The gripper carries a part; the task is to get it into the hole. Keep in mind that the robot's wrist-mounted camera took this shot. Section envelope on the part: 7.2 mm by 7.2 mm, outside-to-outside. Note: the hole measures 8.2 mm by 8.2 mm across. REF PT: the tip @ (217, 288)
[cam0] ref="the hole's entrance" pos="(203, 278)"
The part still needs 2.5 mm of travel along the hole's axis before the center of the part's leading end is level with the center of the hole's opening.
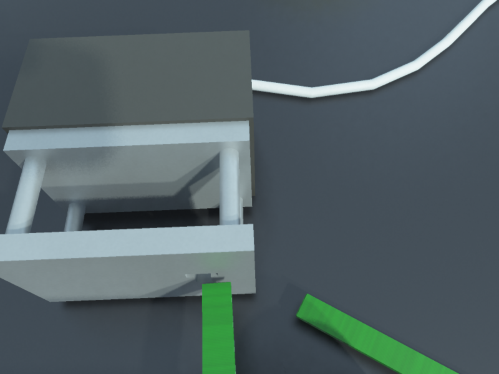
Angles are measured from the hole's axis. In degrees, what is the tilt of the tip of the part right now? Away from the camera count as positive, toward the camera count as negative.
+9°

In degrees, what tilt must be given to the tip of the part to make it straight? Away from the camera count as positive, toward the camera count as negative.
-9°

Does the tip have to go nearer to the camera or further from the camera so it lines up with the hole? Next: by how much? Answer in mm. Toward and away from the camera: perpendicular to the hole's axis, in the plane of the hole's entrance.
nearer, 0.3 mm

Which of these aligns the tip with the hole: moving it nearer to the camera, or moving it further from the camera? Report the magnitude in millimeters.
nearer, 0.3 mm

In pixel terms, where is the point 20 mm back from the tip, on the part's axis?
(219, 370)

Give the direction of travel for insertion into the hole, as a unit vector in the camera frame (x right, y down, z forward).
[-0.04, -0.88, 0.47]

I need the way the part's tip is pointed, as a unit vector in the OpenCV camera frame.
[-0.08, -0.79, 0.61]

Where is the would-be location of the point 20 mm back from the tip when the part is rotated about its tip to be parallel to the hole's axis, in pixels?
(217, 373)

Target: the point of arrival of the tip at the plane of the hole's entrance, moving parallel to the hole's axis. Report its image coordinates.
(217, 278)
